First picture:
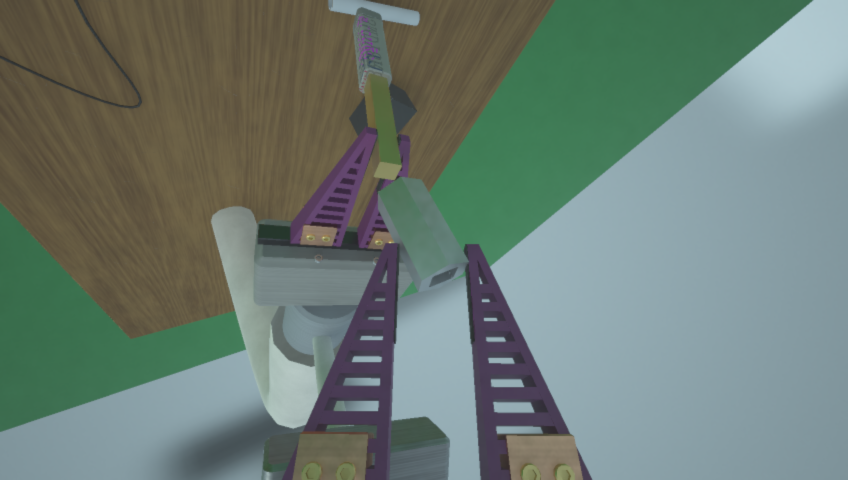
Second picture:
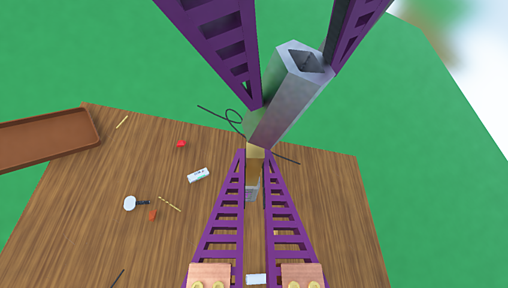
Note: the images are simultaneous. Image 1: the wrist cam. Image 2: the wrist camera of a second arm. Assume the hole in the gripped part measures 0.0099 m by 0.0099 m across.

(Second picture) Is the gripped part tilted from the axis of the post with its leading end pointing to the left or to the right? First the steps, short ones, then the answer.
Leading end at [261, 131]
30 mm back along its center line: [293, 81]
If it were straight, that would be at [270, 84]
The difference has a component of 22.8 px to the right
At about 3.02 px/mm, that's 22.8 / 3.02 = 7.5 mm
Its tail end leans asin(7.5 / 30) = 14° that way, so its leading end points to the left
Answer: Left
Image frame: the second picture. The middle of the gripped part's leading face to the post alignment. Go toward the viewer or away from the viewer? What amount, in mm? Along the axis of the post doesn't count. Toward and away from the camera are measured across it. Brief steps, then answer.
The second picture: leading end at [261, 131], post at [255, 149]
The first picture: leading end at [398, 193], post at [387, 171]
Let g be the gap along the axis, d the offset away from the second picture's camera, and s the offset to the right in the second picture
s ≈ 1.6 mm
In the second picture it looks 8.9 mm out along the axis: 0.43 g + 0.9 d - 0.02 s = 8.9
In the first picture it looks 9.0 mm out along the axis: 0.76 g - 0.55 d + 0.36 s = 9.0
Solving: g = 13.6 mm, d = 3.4 mm
Answer: Toward, 3.4 mm
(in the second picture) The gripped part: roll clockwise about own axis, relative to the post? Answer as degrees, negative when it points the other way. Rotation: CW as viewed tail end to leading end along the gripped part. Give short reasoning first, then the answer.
Across its leading end, its midline runs from [255, 114] to [268, 149]
Matched to the post, that would run from [260, 115] to [262, 149]
So it's rolled about 17° anticlockwise
Answer: -17
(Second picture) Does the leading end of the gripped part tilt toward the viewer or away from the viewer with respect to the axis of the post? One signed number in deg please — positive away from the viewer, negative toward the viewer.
-8
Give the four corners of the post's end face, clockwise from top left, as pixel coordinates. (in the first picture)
[380, 161], [402, 165], [394, 180], [373, 176]
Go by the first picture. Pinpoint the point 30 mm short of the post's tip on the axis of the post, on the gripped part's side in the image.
[396, 233]
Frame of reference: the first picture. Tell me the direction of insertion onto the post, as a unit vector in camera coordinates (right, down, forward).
[-0.15, -0.88, 0.46]
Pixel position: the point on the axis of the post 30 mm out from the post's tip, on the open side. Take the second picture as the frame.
[260, 116]
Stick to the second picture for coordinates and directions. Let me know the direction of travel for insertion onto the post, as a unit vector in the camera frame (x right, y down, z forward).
[-0.03, 0.43, 0.90]
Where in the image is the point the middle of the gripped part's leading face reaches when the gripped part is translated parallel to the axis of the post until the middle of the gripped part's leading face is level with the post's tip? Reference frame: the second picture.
[259, 144]
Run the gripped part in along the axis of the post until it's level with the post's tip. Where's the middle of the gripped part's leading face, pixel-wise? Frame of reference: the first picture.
[394, 167]
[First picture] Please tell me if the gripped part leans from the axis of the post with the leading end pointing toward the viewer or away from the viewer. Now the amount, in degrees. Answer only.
Toward, 2°
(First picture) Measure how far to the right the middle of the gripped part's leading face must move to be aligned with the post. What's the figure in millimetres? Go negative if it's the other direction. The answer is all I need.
-3.2
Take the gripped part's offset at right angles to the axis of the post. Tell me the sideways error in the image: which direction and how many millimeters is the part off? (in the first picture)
Right, 3.2 mm
